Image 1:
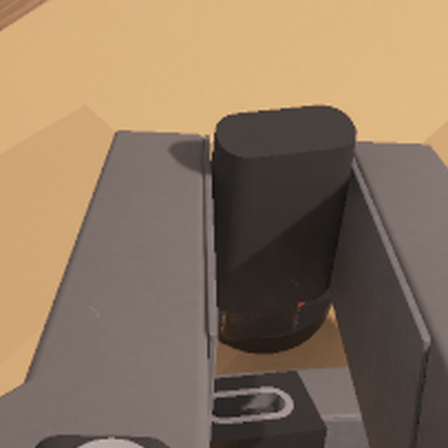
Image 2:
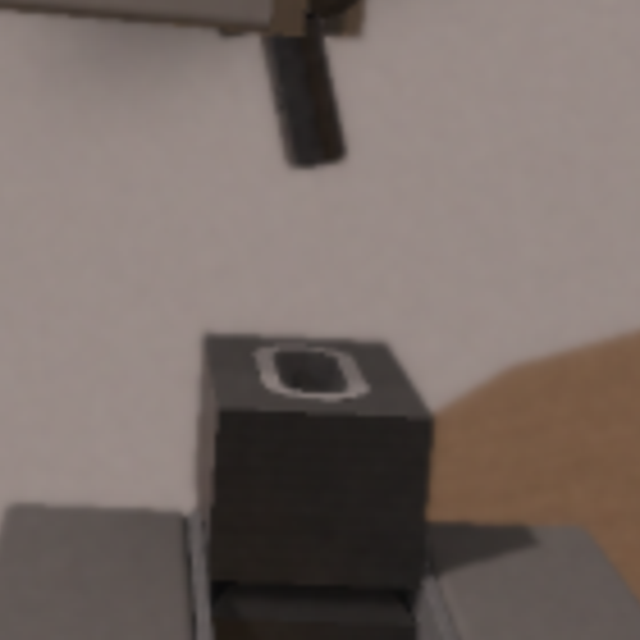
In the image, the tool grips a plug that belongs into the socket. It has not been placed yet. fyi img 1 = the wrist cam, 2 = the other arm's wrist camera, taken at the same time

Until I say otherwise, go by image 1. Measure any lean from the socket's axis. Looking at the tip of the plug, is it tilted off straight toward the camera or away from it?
Away

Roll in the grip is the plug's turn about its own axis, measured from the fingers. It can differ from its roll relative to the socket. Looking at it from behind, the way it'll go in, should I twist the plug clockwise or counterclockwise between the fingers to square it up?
clockwise

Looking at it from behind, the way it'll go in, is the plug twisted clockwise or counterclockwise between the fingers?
counterclockwise
